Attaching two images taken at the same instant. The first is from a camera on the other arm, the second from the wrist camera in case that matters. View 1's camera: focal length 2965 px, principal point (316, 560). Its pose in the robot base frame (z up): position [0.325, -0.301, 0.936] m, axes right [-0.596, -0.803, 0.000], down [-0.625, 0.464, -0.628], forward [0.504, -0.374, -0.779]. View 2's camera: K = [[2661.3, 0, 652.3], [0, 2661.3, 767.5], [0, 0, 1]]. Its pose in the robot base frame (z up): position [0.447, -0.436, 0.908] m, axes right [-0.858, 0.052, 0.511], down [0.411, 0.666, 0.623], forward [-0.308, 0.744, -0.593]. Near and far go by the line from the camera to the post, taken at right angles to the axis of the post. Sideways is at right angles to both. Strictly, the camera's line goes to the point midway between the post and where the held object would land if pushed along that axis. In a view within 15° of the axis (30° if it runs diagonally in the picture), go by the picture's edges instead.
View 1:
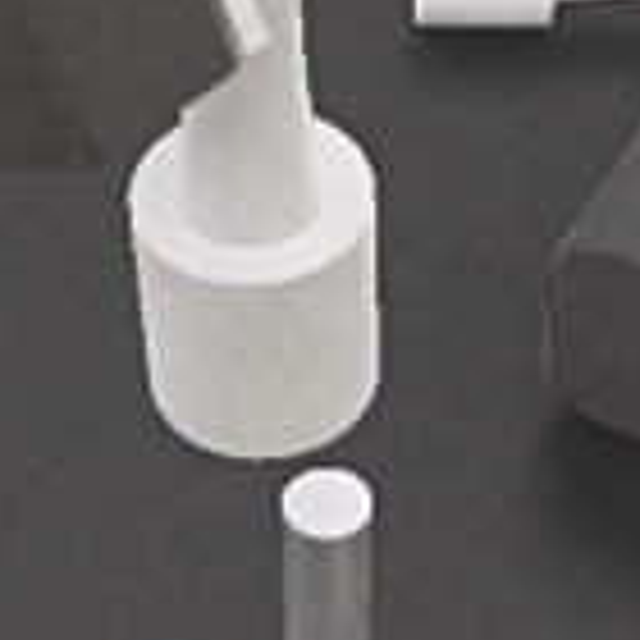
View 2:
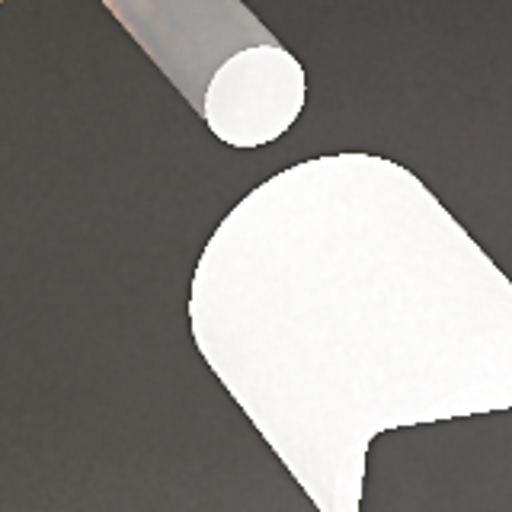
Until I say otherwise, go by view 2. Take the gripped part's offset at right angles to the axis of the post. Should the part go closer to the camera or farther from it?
Closer
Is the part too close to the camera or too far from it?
Too far
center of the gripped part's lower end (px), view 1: (264, 373)
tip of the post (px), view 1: (327, 503)
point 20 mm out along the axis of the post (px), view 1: (328, 254)
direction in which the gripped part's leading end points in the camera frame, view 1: [0.03, 0.60, 0.80]
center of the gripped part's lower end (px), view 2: (315, 273)
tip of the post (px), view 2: (255, 96)
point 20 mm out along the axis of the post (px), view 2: (457, 322)
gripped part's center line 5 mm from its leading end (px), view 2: (367, 336)
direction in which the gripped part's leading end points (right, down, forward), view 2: [-0.52, -0.65, 0.56]
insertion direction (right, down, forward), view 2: [-0.51, -0.62, 0.59]
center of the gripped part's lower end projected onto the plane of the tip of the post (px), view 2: (218, 159)
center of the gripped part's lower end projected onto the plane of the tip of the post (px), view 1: (267, 497)
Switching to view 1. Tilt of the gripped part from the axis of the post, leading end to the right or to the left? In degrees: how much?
right, 2 degrees
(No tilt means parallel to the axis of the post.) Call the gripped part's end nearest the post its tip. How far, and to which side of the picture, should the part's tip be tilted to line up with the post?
2° to the left
